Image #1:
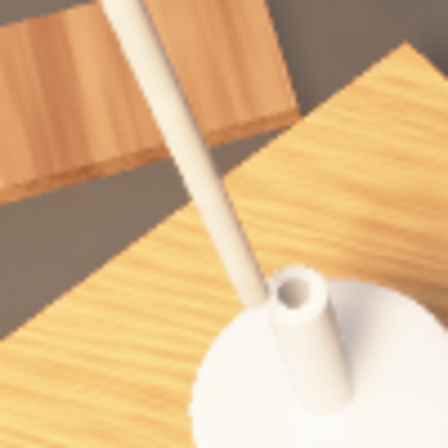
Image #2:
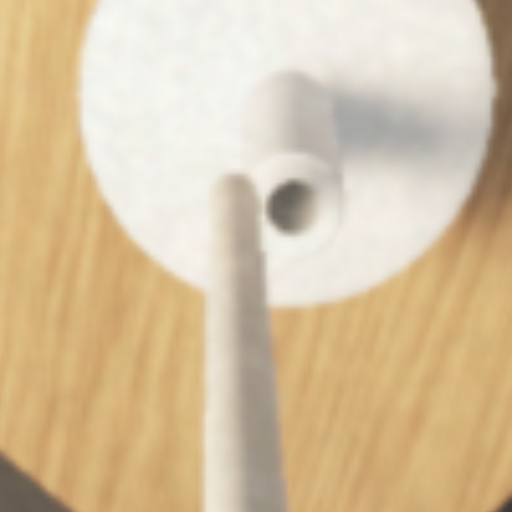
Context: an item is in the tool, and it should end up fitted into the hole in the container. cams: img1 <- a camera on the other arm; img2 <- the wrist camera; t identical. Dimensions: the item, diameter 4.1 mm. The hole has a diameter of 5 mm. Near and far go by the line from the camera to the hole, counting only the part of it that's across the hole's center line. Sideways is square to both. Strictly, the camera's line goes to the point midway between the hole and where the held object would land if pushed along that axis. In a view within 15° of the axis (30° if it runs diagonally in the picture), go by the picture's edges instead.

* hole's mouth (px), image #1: [294, 293]
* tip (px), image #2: [234, 197]
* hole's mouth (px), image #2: [292, 208]
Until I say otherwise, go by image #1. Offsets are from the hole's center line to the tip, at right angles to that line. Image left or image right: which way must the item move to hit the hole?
Image right
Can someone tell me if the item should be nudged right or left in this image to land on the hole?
It should be nudged right.
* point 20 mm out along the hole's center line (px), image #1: [270, 220]
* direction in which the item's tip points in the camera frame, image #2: [-0.02, -0.50, 0.87]
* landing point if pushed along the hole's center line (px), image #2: [235, 169]
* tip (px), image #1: [255, 295]
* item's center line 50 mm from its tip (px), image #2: [242, 411]
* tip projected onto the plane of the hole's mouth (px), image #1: [265, 323]
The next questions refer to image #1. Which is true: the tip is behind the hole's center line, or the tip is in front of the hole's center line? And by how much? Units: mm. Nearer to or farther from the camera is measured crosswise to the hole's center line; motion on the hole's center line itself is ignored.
in front, 3.1 mm
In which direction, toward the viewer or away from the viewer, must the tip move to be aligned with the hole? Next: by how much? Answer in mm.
away, 3.1 mm
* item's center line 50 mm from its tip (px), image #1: [156, 75]
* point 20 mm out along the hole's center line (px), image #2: [297, 287]
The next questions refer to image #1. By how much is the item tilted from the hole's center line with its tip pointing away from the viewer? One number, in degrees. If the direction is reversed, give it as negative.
-2
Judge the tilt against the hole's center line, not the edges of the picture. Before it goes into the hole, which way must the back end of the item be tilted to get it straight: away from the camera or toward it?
The back end must be tilted 2° toward the camera.
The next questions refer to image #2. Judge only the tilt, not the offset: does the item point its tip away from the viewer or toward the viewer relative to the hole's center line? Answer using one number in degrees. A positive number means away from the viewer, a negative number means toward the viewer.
3
